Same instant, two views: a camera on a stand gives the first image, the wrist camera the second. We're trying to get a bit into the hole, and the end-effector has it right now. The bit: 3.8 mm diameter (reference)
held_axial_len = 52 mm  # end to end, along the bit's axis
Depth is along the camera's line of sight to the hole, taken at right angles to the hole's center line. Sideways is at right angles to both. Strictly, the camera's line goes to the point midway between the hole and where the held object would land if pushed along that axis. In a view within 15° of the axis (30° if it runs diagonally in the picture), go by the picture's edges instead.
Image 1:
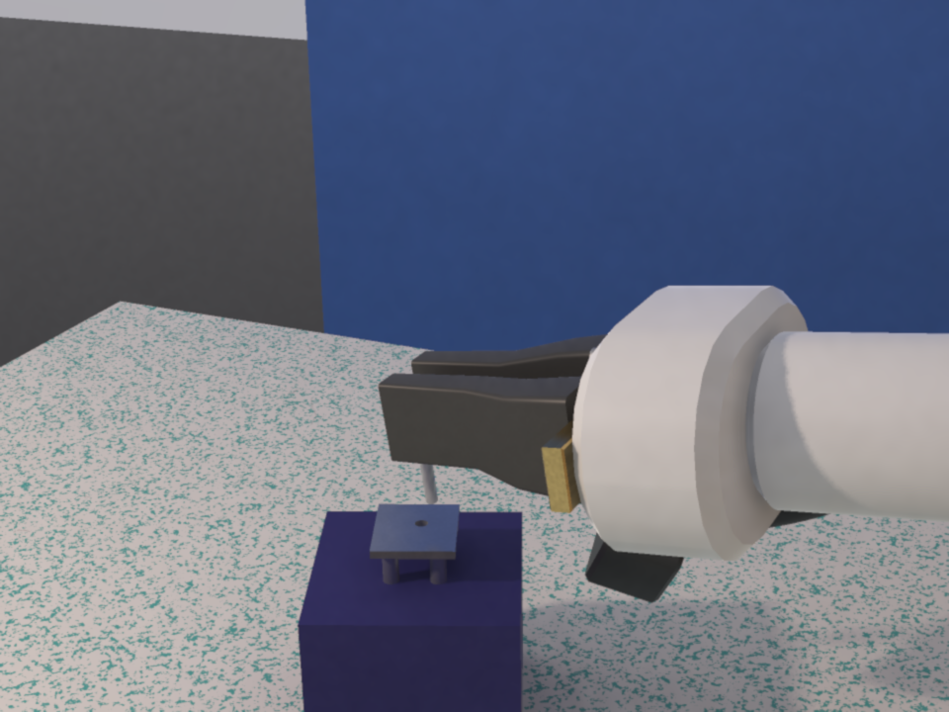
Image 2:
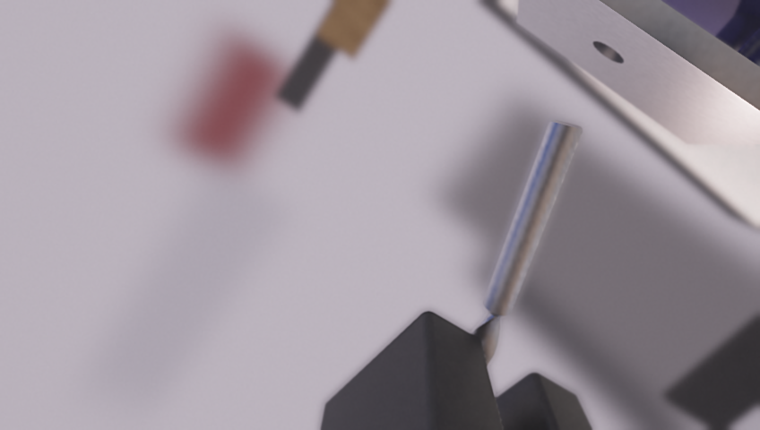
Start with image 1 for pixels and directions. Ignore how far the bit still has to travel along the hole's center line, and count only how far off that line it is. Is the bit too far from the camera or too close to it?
Too close to the camera, by 1.6 mm.
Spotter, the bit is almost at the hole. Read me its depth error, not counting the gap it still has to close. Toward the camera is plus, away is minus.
+1.6 mm
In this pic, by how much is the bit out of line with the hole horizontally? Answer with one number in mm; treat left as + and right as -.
-3.4 mm
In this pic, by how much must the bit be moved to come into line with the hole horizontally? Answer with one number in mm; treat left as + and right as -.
+3.4 mm
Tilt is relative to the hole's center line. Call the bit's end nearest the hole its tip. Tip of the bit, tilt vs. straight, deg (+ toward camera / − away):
-20.4°
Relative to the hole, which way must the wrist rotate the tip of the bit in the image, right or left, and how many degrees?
Left, 4.8 degrees
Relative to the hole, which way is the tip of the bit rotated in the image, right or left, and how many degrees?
Right, 4.8 degrees
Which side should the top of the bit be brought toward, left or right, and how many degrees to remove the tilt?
Right, 4.8°
